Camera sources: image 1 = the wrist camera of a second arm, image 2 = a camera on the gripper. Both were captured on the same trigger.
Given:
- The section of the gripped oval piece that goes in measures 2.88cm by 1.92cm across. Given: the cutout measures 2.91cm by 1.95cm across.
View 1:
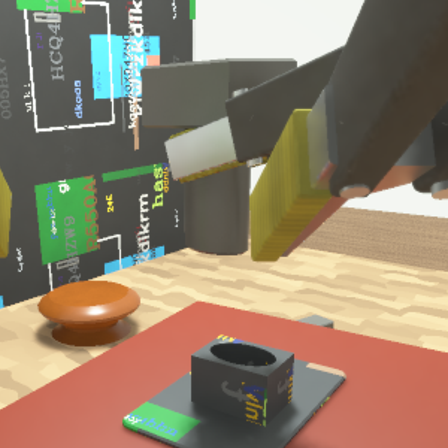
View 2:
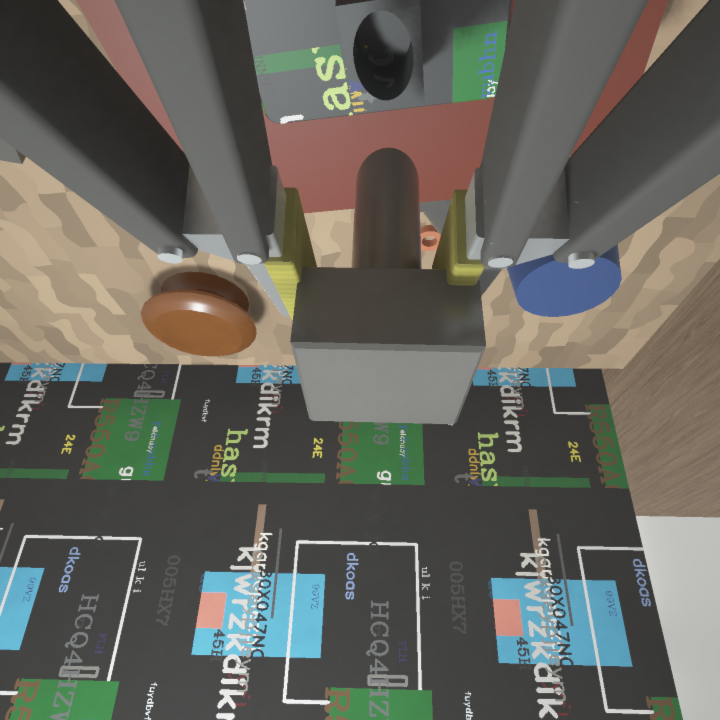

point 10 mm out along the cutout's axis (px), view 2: [383, 77]
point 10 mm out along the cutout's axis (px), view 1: [242, 332]
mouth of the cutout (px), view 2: [383, 58]
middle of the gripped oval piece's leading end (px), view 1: [215, 248]

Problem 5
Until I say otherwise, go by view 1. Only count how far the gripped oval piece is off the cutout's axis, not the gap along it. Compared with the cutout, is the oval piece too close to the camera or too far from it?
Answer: Too far

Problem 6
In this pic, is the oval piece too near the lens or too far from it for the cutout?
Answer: Too far
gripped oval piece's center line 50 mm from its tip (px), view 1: [217, 119]
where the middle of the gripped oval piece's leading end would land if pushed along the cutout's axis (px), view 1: [214, 346]
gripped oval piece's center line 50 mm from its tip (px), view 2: [385, 321]
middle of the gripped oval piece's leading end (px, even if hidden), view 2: [387, 185]

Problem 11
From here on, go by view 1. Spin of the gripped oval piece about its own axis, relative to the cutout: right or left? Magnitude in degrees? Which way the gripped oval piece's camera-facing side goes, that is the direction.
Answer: left, 8°
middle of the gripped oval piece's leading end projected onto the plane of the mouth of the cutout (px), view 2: [387, 96]

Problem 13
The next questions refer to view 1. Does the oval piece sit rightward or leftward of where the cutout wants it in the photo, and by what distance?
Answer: Leftward, 11.5 mm

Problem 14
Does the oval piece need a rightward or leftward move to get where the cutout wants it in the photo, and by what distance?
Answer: Rightward, 11.5 mm
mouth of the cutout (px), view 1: [242, 354]

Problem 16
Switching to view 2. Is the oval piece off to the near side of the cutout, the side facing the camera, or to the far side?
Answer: far

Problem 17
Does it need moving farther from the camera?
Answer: No.

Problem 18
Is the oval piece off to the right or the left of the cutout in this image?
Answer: The right
